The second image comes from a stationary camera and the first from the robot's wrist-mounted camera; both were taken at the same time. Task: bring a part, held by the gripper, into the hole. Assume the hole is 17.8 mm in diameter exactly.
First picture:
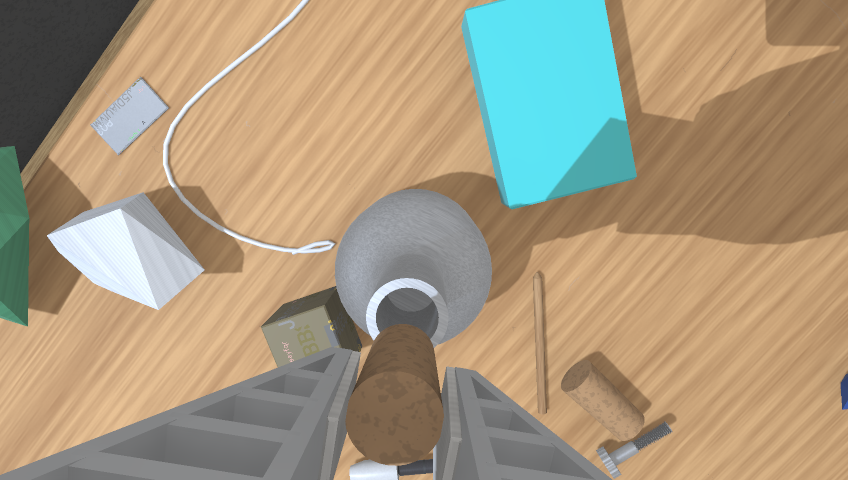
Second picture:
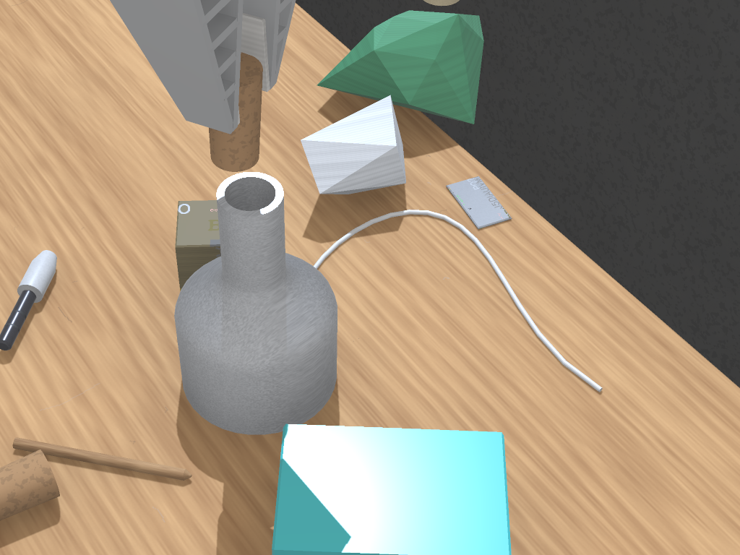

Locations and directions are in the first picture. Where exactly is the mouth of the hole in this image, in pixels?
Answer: (407, 318)
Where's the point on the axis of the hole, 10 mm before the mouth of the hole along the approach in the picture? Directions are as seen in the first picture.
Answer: (405, 329)
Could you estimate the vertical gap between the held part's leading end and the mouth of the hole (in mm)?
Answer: 15.3
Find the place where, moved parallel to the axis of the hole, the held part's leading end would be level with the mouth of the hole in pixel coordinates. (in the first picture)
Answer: (405, 335)
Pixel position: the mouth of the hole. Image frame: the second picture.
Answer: (250, 193)
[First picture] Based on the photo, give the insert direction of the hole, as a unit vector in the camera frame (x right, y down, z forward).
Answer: [0.00, -0.16, 0.99]
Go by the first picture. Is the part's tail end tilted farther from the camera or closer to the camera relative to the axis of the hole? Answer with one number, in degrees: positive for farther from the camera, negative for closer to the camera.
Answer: -3
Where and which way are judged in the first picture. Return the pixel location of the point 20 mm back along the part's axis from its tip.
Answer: (398, 385)
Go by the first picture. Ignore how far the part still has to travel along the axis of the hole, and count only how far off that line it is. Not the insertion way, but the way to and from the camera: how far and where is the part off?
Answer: 5.0 mm too far from the camera
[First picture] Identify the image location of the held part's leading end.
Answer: (402, 355)
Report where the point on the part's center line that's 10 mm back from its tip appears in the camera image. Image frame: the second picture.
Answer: (234, 133)
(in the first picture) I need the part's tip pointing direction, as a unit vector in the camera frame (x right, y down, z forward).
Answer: [-0.01, -0.12, 0.99]
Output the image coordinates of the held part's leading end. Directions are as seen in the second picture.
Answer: (234, 155)
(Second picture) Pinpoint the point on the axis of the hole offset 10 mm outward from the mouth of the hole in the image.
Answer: (248, 171)
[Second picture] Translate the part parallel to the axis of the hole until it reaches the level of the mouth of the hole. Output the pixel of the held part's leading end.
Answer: (237, 189)
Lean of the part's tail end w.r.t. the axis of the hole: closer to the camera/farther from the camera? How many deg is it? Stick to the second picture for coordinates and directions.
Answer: 1° closer
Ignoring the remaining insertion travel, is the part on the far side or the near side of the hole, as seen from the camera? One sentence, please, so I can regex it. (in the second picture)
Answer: It is on the far side.
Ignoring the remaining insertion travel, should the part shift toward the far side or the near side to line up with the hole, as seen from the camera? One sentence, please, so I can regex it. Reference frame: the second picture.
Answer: It should shift toward the near side.
